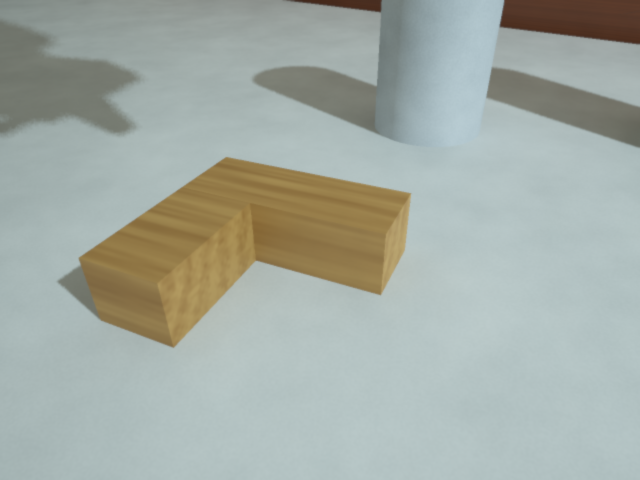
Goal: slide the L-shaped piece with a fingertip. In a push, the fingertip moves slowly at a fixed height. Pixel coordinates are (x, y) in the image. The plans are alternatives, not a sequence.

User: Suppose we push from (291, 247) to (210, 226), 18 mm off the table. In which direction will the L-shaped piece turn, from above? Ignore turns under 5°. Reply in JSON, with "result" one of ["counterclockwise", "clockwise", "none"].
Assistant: {"result": "clockwise"}

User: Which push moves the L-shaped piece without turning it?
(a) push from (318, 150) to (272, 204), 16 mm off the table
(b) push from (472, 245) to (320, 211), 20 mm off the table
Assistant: (a)

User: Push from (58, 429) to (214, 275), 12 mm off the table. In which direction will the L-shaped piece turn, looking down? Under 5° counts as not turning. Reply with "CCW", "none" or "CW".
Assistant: none
